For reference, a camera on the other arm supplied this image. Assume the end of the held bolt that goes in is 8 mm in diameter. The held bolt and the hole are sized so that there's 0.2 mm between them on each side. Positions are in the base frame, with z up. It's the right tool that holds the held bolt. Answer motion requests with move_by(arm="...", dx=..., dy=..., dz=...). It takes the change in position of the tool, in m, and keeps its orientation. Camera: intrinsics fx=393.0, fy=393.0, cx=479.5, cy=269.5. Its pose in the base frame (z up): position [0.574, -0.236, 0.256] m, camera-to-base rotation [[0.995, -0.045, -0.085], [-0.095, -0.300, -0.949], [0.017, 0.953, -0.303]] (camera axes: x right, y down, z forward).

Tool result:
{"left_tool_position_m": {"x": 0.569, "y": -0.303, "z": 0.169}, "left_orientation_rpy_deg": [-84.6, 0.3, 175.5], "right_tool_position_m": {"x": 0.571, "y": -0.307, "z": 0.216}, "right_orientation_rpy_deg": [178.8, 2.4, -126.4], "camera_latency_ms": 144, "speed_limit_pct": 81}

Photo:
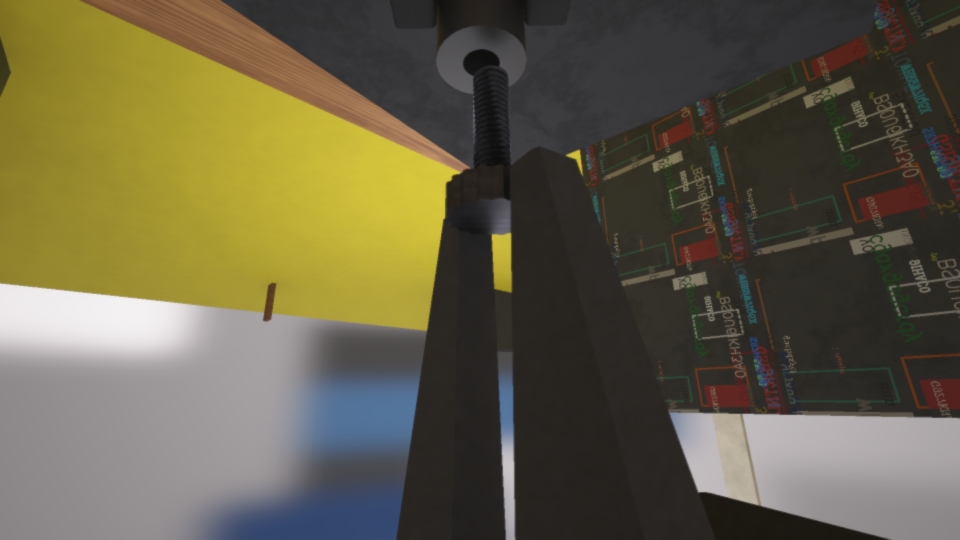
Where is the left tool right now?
{"x": 0.569, "y": -0.303, "z": 0.169}
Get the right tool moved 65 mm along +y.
move_by(arm="right", dx=0.000, dy=0.065, dz=0.000)
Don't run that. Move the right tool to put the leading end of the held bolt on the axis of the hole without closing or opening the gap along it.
move_by(arm="right", dx=-0.002, dy=-0.002, dz=0.000)
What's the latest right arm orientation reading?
[178.8, 2.4, -126.4]
